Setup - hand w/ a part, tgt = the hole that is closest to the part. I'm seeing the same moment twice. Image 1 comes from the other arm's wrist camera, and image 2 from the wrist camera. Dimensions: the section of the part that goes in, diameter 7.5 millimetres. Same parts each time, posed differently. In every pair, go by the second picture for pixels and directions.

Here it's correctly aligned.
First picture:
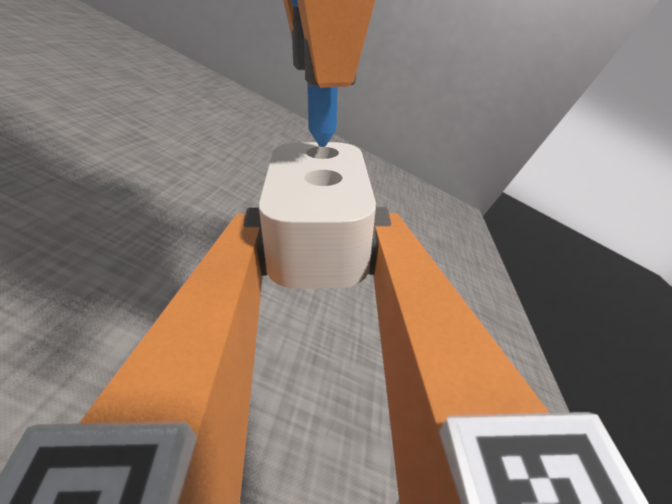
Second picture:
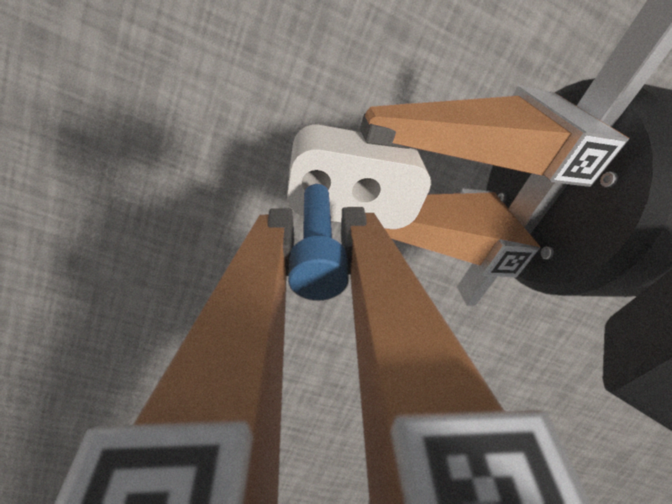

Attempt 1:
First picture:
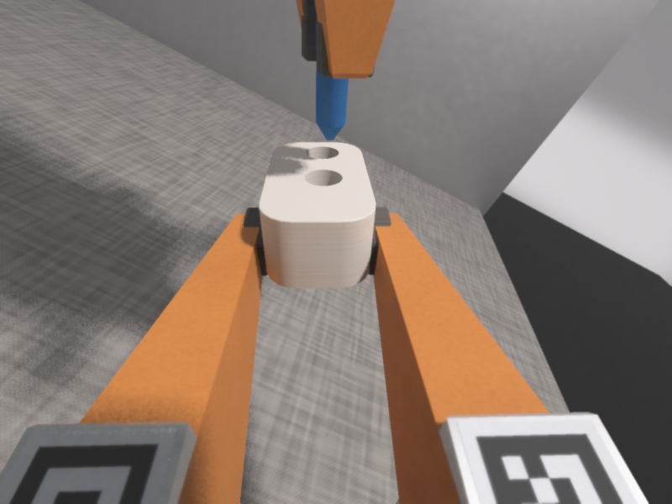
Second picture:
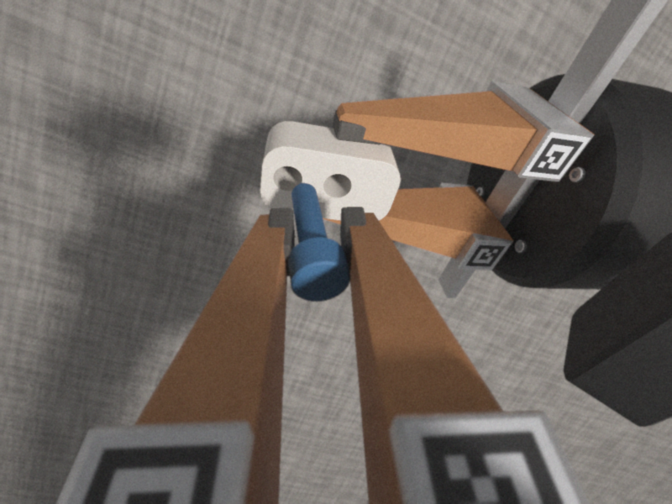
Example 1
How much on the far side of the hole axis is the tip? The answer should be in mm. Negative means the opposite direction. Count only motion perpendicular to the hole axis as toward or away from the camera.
-2
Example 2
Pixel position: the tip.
[302, 185]

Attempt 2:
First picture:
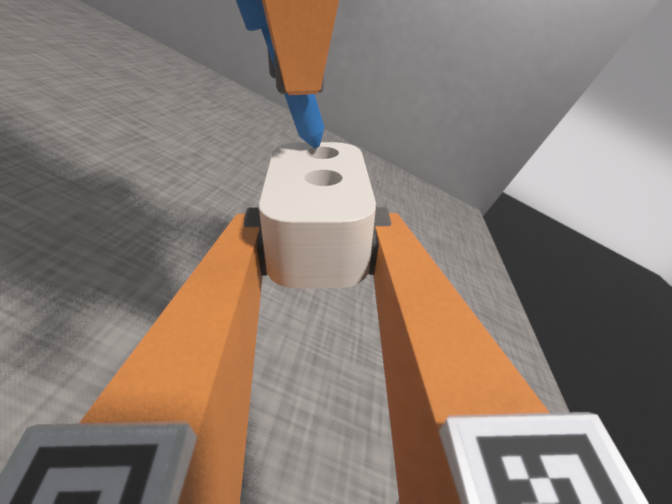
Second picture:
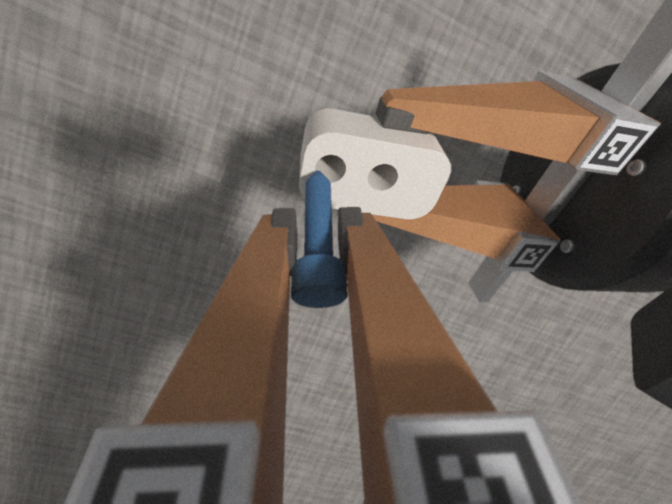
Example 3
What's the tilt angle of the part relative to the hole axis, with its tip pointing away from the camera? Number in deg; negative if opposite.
-17
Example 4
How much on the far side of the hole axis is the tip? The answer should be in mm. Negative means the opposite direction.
1
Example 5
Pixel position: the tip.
[317, 172]

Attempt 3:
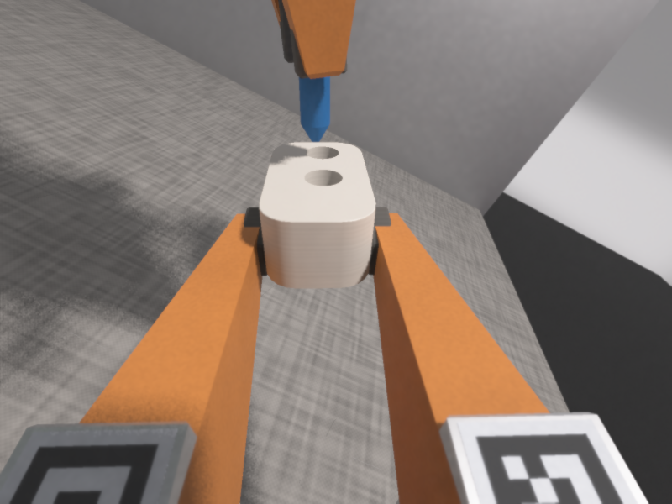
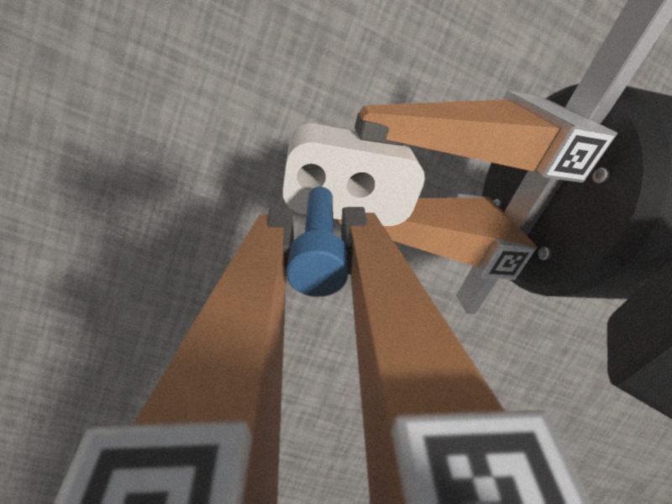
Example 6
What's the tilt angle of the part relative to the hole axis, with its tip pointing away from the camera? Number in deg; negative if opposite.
0
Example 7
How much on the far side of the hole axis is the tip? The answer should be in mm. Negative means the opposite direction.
2
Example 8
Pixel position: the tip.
[320, 190]
